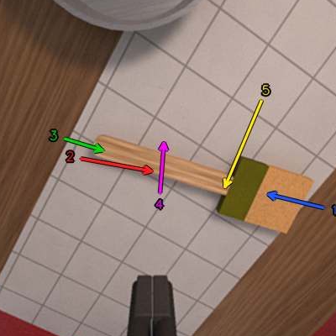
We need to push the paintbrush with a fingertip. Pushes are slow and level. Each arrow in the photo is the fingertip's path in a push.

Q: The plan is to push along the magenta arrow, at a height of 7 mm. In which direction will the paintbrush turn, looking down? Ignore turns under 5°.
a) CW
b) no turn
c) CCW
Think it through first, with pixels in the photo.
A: The push goes from (160, 192) to (163, 143).
In the photo, it goes mostly up.
The center of mass is at (225, 183).
The push's line passes left of the center of mass.
Pushing up, left of the center of mass, turns it clockwise.
Answer: a
